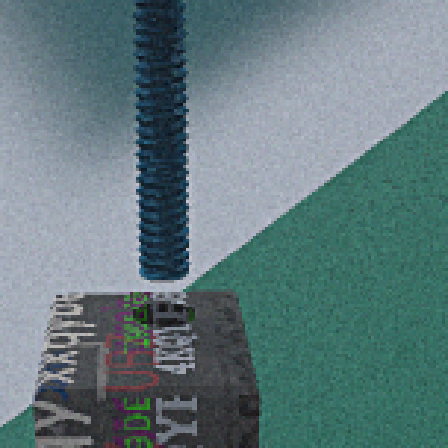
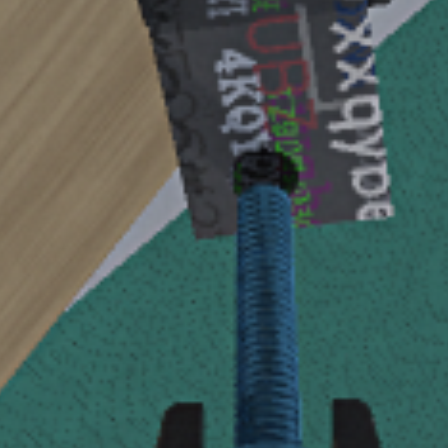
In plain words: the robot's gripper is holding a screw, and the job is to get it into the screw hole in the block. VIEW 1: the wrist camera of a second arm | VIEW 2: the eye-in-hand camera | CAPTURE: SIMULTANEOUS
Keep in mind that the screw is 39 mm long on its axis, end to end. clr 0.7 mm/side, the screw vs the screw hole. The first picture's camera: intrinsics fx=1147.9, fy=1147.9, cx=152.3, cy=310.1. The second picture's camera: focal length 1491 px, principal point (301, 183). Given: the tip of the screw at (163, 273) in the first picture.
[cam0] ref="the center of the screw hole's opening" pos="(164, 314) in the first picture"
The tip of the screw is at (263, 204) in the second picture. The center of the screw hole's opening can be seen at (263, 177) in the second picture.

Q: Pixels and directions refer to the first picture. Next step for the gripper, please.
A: It's lined up and straight, so slide it straight in.

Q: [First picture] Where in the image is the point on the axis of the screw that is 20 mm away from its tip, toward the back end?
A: (160, 60)

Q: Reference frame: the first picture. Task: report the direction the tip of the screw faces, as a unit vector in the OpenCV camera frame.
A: [0.02, 0.93, 0.37]

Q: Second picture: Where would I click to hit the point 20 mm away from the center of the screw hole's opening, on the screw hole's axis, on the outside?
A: (266, 321)

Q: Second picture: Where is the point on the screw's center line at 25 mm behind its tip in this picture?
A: (267, 401)

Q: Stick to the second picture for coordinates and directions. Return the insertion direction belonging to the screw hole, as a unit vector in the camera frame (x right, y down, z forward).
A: [-0.03, -0.59, 0.81]

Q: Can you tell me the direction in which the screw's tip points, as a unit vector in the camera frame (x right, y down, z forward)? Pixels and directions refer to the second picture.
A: [-0.03, -0.59, 0.81]

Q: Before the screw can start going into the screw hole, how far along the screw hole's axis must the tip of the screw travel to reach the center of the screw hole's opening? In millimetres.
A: 4.1 mm

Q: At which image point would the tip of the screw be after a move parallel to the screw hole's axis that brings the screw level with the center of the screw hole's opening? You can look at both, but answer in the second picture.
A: (263, 177)

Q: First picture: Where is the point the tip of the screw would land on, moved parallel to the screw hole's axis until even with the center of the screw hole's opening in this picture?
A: (164, 313)
